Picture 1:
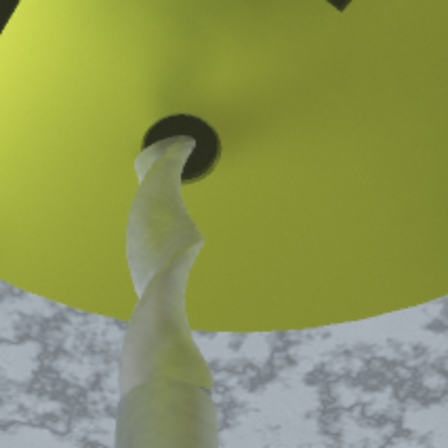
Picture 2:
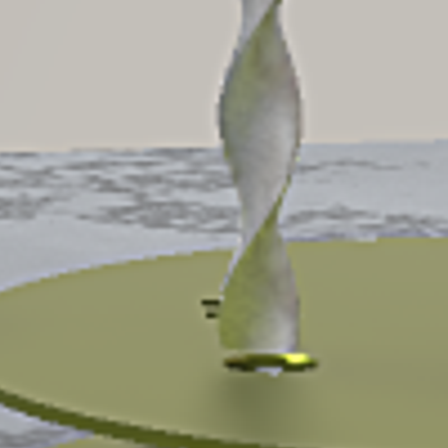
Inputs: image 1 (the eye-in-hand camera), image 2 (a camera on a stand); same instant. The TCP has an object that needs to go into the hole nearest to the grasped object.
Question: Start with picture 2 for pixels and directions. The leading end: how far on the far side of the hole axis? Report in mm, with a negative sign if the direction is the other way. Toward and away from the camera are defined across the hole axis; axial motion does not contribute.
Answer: 1.9
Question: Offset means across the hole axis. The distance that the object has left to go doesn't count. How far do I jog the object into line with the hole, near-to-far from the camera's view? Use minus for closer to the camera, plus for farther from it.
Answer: -1.9 mm
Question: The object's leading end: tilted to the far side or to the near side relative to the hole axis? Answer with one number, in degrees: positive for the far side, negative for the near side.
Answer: 2
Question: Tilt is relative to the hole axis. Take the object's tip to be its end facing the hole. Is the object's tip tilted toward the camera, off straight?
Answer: No.
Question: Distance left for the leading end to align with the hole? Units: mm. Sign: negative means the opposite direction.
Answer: -1.4
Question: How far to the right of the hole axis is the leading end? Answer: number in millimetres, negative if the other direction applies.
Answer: -1.4
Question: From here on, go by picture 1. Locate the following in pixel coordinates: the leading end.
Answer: (164, 153)
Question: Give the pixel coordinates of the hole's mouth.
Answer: (181, 149)
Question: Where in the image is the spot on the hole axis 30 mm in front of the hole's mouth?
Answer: (178, 279)
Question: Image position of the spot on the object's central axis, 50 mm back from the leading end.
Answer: (166, 424)
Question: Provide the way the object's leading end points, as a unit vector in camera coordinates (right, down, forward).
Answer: [0.02, -0.63, 0.77]
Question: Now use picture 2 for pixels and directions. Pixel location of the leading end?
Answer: (259, 348)
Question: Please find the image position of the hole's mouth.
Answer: (271, 363)
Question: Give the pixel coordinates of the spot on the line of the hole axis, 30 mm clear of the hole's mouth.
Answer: (270, 104)
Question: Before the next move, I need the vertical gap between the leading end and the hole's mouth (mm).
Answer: 1.3 mm
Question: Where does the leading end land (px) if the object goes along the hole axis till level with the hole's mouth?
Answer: (259, 360)
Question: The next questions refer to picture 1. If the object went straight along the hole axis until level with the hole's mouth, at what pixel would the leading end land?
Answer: (164, 149)
